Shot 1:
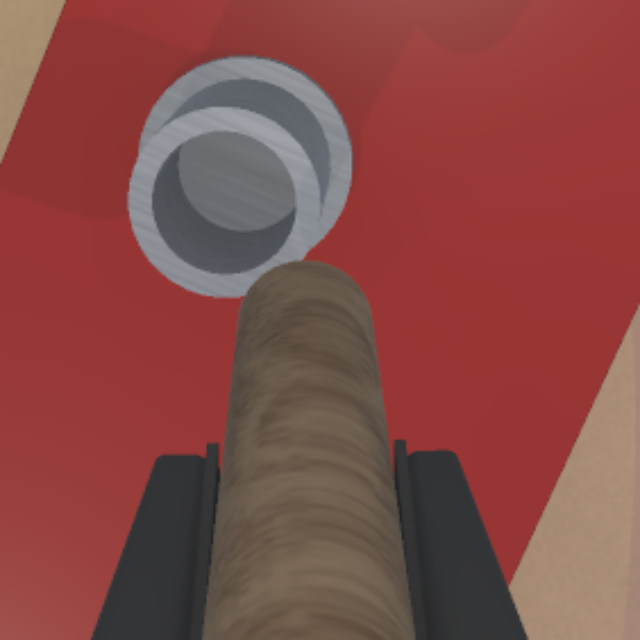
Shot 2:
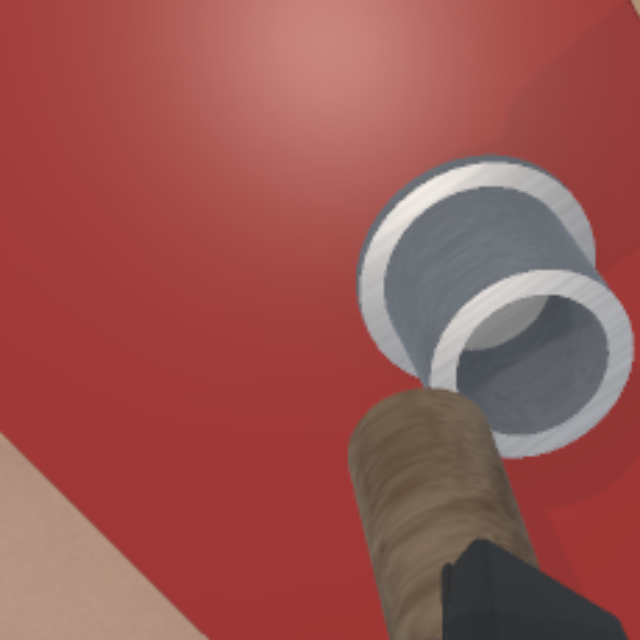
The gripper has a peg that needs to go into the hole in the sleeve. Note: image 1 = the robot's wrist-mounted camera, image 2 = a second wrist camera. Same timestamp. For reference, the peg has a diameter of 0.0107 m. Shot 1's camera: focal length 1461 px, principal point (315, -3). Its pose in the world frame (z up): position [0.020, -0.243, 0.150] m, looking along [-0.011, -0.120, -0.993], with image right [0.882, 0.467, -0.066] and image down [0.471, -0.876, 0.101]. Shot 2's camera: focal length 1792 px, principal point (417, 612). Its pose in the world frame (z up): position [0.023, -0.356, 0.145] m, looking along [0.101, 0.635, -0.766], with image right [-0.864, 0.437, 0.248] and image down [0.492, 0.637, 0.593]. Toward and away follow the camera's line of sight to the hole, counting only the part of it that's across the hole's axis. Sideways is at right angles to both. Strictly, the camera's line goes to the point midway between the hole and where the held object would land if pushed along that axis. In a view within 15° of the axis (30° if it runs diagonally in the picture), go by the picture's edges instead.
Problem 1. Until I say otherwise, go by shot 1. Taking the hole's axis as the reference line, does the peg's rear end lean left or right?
Right
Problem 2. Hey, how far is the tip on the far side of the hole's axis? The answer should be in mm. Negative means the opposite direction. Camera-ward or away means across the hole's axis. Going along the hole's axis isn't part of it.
5.0
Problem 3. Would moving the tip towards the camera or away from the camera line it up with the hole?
Towards
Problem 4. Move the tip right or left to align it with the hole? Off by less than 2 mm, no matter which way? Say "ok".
Left
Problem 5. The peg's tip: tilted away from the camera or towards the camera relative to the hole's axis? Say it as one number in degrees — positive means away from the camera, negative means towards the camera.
-1
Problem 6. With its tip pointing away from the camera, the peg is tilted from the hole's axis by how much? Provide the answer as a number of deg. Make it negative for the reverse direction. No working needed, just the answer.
-1
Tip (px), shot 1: (305, 325)
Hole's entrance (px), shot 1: (224, 202)
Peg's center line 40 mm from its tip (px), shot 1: (308, 610)
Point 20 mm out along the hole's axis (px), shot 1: (187, 271)
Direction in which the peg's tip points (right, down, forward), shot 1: [-0.01, -0.15, 0.99]
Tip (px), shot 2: (420, 450)
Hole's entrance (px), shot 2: (532, 366)
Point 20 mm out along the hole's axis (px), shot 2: (620, 510)
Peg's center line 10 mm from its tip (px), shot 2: (444, 532)
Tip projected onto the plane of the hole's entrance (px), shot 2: (396, 400)
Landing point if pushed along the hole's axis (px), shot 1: (311, 297)
